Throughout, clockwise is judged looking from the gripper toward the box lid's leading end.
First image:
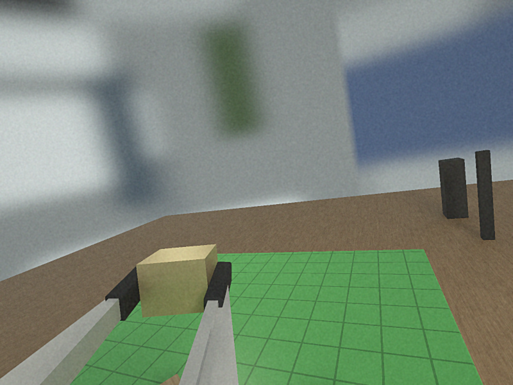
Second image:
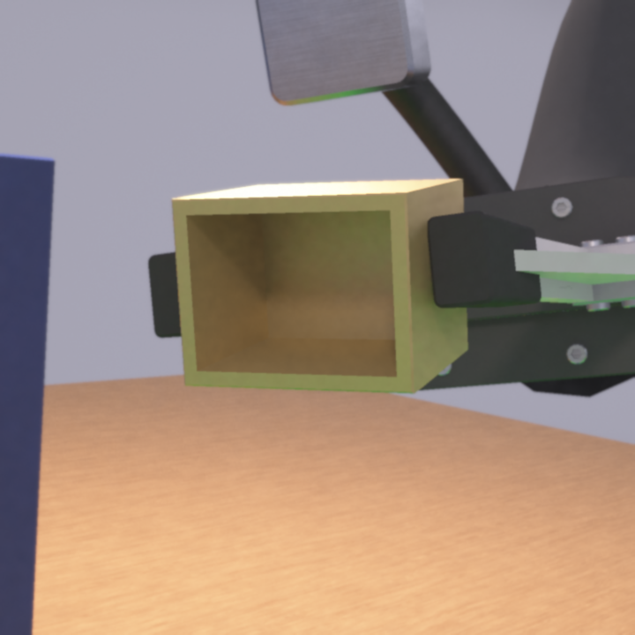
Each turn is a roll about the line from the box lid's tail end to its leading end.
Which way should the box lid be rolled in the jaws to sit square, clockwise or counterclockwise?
Clockwise
